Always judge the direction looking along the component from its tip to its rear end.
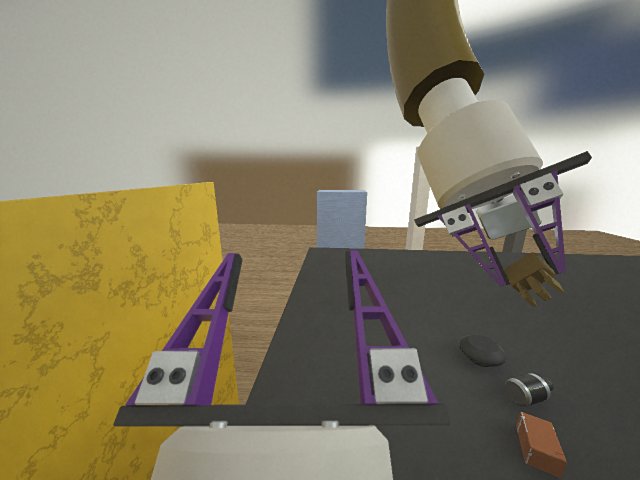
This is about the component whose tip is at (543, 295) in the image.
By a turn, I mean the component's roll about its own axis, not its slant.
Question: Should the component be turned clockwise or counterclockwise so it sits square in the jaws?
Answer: Clockwise
